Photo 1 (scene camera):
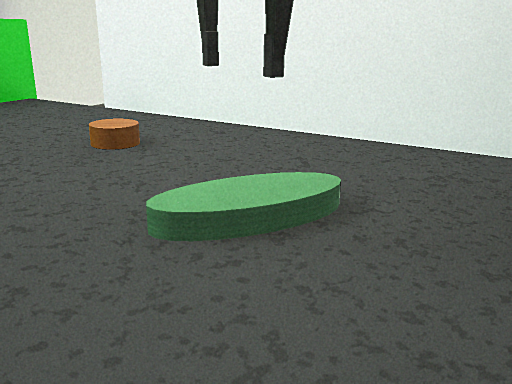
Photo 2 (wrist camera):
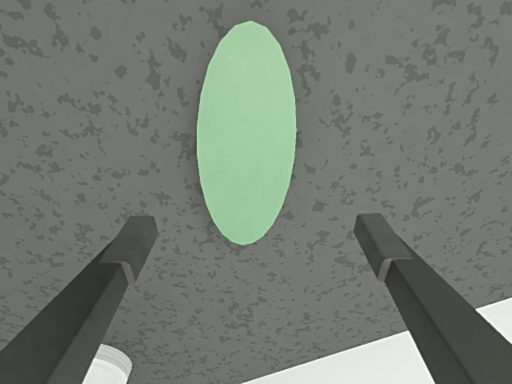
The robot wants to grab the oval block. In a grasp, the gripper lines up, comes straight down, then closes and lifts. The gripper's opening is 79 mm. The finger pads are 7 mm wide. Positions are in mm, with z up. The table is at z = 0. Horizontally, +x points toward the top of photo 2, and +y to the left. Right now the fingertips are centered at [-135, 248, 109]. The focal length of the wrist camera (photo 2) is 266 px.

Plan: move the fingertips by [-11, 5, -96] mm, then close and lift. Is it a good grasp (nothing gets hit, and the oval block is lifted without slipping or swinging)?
Yes.

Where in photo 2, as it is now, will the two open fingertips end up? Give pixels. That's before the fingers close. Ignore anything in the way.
[194, 156] and [302, 155]

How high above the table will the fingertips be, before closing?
13 mm

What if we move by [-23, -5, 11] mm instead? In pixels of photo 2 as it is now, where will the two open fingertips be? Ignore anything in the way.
[172, 285] and [365, 283]
